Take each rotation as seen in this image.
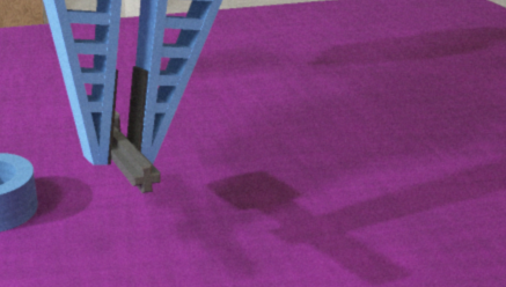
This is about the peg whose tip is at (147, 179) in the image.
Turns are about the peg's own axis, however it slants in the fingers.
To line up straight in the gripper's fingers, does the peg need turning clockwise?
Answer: yes
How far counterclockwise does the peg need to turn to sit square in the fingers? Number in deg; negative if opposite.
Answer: -9
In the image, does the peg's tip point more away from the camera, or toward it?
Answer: toward
